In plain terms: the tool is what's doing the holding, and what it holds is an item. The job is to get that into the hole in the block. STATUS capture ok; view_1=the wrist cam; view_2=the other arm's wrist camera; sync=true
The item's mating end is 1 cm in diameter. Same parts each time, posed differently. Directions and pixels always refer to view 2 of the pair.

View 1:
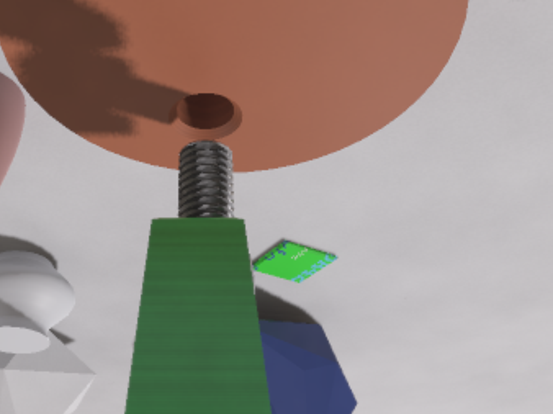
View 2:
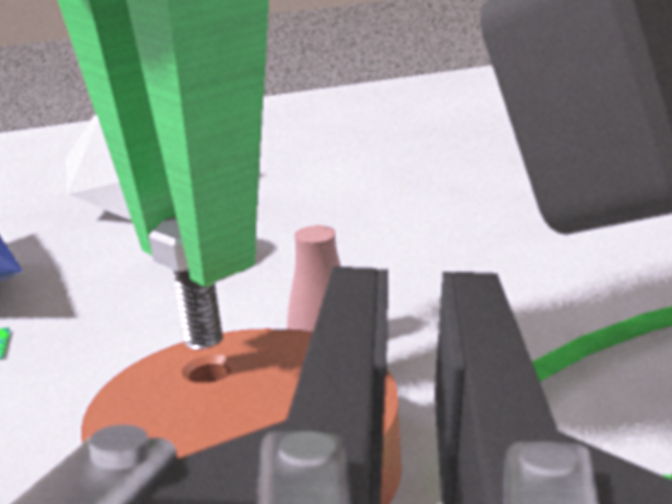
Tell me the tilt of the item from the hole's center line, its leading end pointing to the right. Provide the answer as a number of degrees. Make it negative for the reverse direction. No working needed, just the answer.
0.0
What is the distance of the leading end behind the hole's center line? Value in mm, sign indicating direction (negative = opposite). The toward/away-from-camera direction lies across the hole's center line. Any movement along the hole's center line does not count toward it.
0.0
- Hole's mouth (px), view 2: x=208, y=369
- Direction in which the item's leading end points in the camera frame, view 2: [0.05, 0.88, 0.48]
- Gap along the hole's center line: 8.3 mm

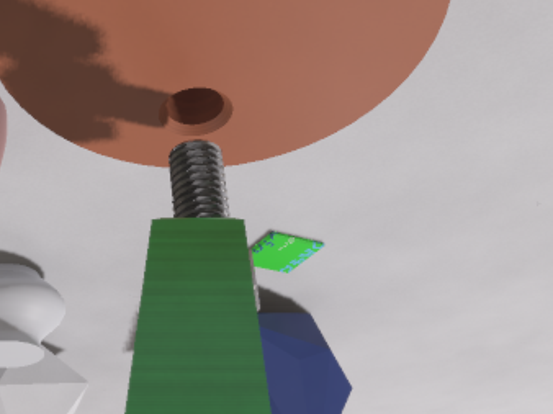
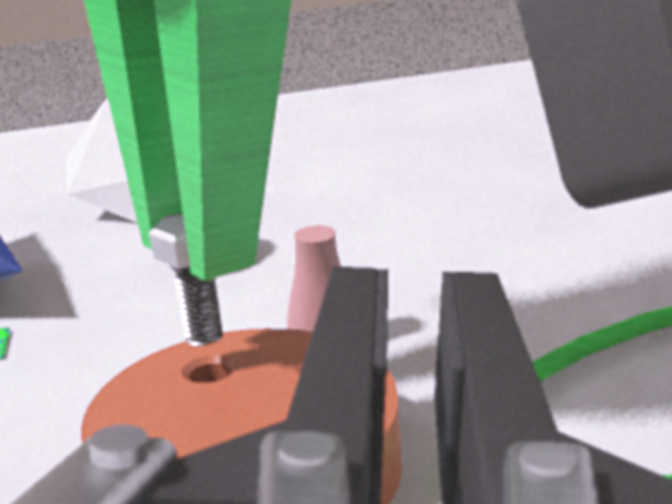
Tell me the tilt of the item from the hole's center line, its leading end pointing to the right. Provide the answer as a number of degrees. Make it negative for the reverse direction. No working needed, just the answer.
0.0
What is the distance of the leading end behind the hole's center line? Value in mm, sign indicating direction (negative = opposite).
1.6
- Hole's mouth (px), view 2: x=208, y=369
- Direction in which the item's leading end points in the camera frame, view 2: [0.05, 0.88, 0.48]
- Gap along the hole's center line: 8.3 mm
